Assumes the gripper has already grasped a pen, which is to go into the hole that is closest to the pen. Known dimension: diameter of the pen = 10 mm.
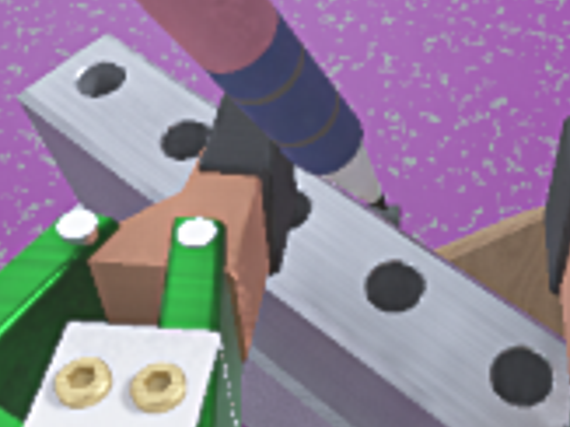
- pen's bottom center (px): [384, 208]
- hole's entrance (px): [395, 285]
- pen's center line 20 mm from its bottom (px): [333, 148]
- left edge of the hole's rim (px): [366, 289]
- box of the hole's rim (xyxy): [366, 261, 423, 311]
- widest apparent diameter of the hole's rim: 58 px
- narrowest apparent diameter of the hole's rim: 50 px
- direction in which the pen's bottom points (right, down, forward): [0.28, 0.41, 0.87]
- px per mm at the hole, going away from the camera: 4.8
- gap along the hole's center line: 29.9 mm
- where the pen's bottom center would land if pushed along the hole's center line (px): [396, 305]
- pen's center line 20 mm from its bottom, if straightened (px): [374, 120]
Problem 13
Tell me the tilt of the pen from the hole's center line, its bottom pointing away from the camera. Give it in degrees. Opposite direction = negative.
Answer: 9
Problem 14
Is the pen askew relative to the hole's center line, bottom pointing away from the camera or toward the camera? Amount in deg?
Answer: 9 degrees away
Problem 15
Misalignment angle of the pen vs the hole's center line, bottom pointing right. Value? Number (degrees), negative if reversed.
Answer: 17
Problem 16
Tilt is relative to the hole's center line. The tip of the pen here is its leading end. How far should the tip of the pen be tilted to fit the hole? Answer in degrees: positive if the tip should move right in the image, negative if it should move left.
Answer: -17°
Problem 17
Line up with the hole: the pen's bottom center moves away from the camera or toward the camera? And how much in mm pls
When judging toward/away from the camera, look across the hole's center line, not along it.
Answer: 3.9 mm away
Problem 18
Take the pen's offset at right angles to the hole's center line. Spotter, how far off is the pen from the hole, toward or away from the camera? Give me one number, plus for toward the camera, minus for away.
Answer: +3.9 mm
